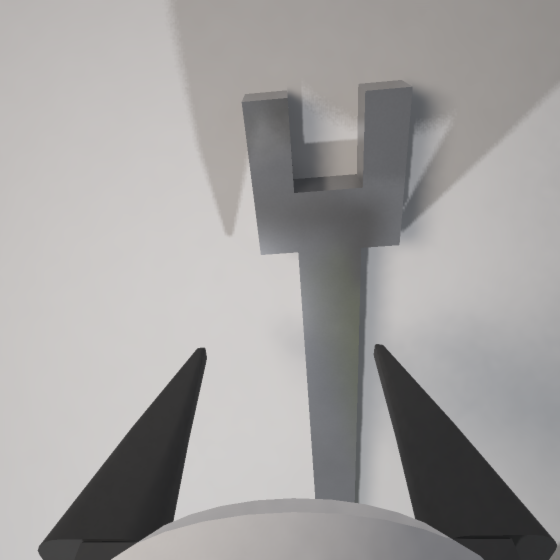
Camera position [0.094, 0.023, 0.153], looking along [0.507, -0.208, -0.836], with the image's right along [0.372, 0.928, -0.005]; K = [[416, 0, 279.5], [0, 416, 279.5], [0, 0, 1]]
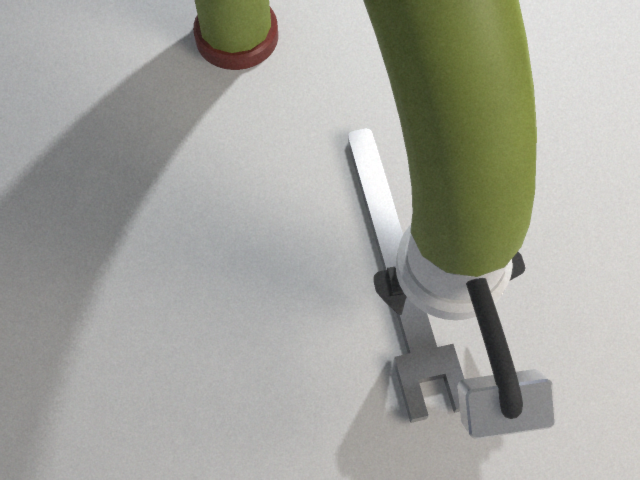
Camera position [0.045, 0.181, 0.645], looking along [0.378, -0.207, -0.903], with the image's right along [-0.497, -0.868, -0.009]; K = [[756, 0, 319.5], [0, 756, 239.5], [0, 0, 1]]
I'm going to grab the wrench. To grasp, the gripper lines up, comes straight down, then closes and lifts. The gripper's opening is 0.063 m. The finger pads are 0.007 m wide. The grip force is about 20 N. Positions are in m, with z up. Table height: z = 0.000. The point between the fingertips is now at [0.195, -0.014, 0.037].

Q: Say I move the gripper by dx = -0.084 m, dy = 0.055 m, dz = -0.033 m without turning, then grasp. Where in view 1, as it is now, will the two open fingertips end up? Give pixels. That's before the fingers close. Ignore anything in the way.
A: [256, 48] and [459, 41]

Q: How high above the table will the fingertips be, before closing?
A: 0.004 m

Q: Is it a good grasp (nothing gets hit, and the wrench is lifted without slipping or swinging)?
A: No

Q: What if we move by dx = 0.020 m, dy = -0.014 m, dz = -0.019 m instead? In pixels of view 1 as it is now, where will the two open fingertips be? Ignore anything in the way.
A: [205, 361] and [347, 359]

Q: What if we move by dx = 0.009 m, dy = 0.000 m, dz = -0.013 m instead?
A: [221, 345] and [373, 342]
